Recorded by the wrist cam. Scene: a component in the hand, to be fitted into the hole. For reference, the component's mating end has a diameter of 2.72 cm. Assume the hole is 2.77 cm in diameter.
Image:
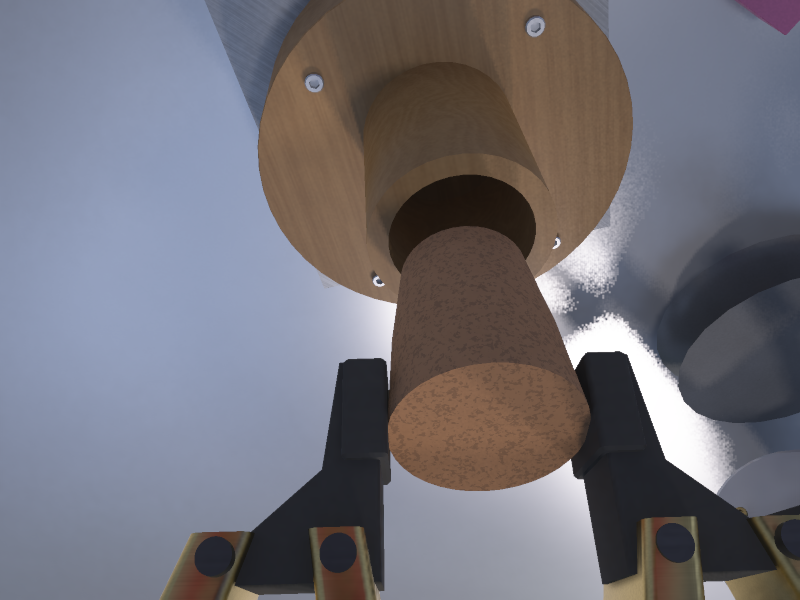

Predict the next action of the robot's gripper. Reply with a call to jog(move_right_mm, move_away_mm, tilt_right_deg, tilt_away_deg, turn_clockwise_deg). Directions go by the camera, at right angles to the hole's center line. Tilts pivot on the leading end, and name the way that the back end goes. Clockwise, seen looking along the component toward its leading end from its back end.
jog(1.3, -5.0, 2, 2, 0)
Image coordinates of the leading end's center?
(463,279)
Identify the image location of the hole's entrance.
(462,239)
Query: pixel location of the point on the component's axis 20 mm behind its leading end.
(475,355)
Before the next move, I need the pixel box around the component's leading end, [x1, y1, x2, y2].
[401, 226, 526, 325]
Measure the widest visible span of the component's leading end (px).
126
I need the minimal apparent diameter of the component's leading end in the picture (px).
98
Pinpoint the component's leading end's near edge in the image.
(452,227)
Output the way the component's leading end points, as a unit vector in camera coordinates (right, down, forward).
[-0.02, -0.64, 0.77]
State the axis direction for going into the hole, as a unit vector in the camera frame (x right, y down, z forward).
[-0.06, -0.66, 0.75]
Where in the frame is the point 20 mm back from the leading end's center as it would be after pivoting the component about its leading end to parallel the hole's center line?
(480,357)
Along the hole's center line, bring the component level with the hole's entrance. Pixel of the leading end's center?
(459,261)
